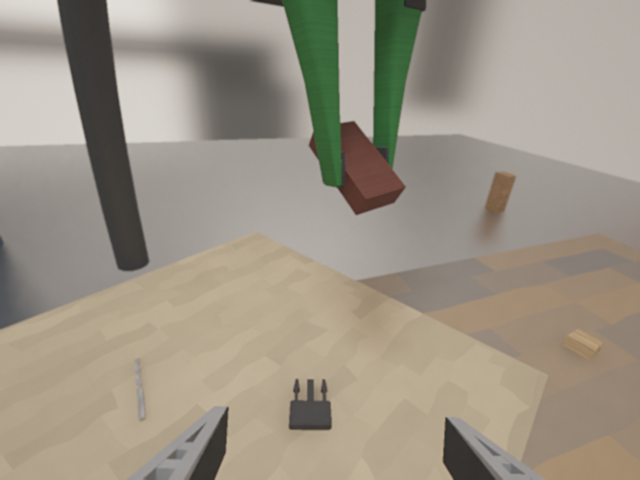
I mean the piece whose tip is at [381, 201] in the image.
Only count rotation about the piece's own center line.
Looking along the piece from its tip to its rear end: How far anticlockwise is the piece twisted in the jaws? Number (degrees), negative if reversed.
5
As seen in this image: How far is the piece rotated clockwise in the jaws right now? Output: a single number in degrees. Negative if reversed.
-5
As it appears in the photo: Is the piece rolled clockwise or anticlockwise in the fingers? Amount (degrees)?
anticlockwise, 5 degrees
